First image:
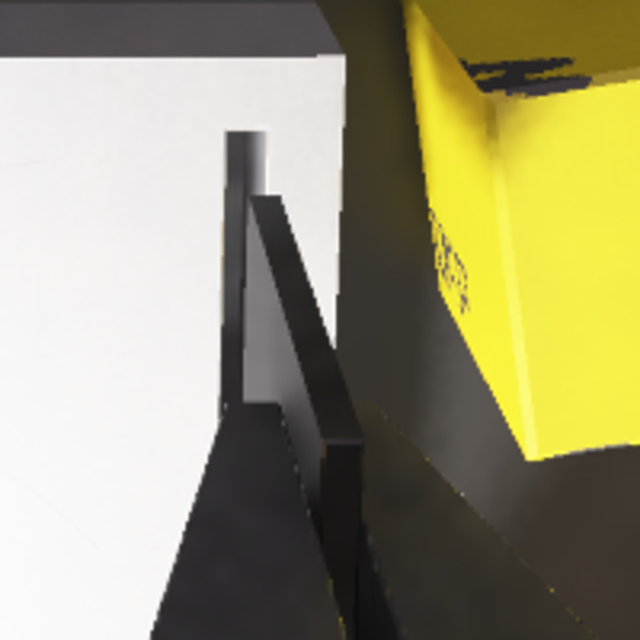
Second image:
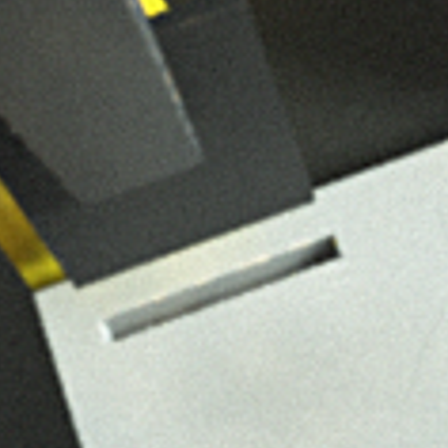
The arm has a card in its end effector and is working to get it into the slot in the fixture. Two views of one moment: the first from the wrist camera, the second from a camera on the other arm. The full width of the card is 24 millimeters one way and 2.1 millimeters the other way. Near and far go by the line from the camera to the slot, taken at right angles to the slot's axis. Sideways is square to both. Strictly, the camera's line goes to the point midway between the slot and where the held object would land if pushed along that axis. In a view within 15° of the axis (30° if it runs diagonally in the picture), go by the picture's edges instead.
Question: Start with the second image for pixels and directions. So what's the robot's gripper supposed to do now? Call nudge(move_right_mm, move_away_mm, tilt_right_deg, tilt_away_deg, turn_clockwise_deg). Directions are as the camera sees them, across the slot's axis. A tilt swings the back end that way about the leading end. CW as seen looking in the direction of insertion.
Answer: nudge(0.1, 0.2, 0, 0, 0)
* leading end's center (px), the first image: (259, 362)
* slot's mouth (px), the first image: (242, 291)
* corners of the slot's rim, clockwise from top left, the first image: (226, 129), (267, 129), (258, 447), (219, 447)
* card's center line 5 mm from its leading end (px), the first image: (268, 398)
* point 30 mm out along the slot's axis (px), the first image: (304, 517)
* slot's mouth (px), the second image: (221, 287)
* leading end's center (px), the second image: (194, 237)
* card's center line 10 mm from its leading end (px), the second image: (167, 185)
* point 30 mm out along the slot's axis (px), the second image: (141, 129)
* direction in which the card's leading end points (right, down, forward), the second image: [0.05, 0.36, 0.93]
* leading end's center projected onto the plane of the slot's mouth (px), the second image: (221, 289)
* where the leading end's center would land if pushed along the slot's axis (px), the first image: (239, 290)
